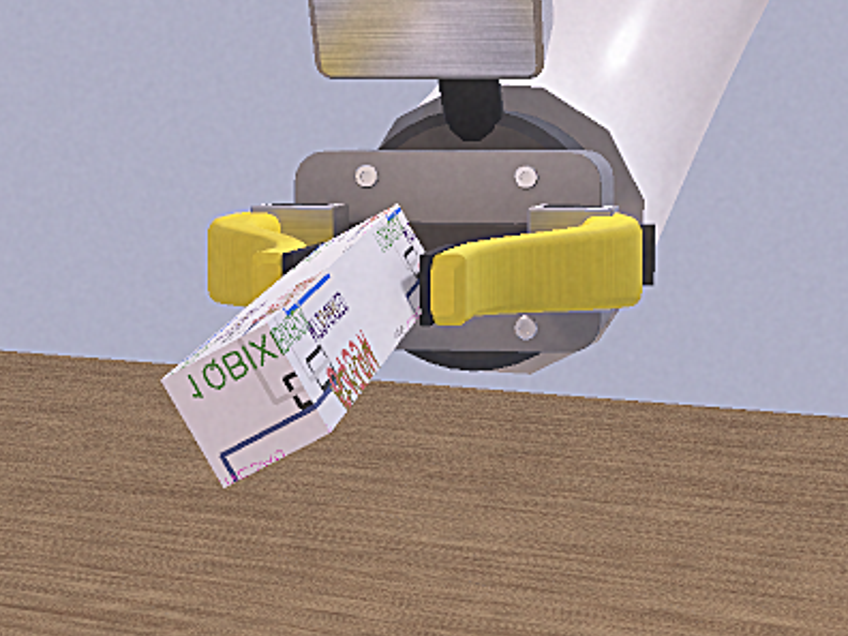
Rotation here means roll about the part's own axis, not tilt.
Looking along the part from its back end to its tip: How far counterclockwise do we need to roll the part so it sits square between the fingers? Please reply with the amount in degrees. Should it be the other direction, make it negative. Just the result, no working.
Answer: 28
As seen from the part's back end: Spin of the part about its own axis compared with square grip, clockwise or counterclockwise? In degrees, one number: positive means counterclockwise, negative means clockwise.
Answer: -28
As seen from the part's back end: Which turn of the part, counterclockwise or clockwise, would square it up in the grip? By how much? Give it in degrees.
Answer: counterclockwise, 28 degrees
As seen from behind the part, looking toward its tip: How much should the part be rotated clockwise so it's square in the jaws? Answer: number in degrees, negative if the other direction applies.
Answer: -28
